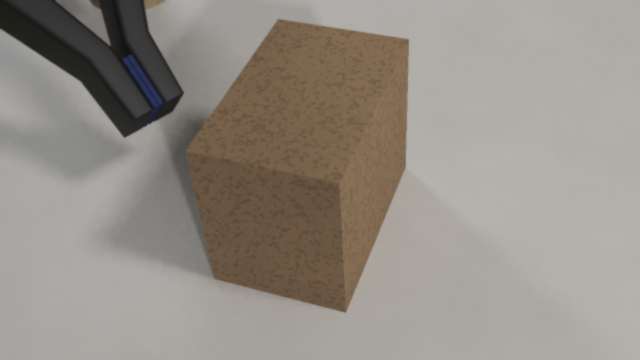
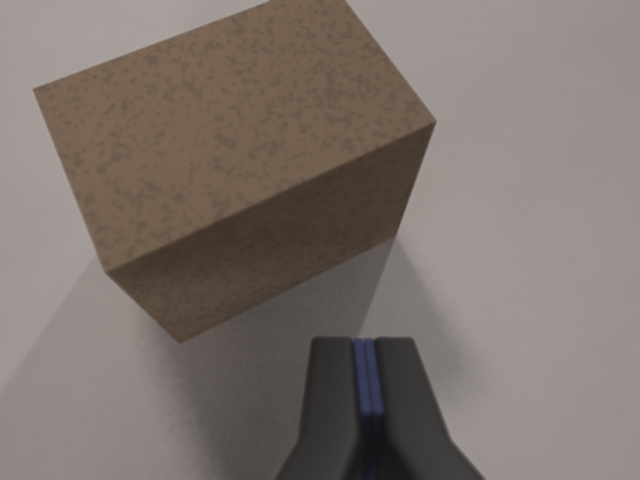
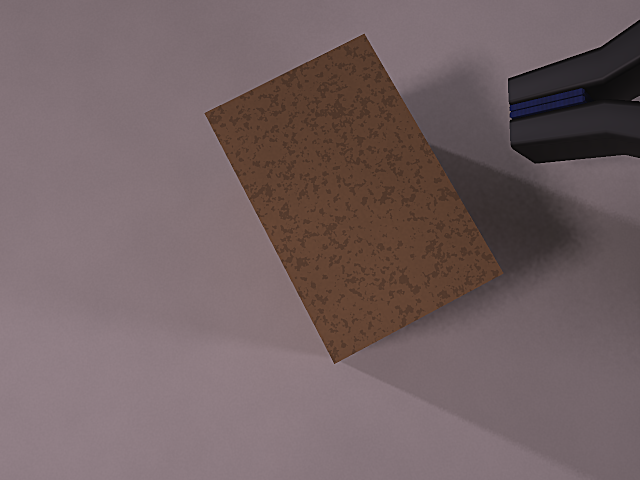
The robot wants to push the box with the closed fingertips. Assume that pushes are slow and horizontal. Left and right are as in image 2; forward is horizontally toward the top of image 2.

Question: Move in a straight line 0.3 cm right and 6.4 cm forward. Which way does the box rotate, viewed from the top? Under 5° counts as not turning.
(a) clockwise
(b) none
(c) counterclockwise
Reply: c

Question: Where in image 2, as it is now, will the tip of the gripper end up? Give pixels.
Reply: (364, 126)

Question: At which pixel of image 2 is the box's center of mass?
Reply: (248, 176)

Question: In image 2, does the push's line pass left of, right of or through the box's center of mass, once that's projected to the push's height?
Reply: Right of it

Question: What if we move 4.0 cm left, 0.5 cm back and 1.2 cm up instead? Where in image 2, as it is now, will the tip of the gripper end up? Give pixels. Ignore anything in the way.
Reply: (154, 391)

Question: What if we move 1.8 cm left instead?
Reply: (273, 375)
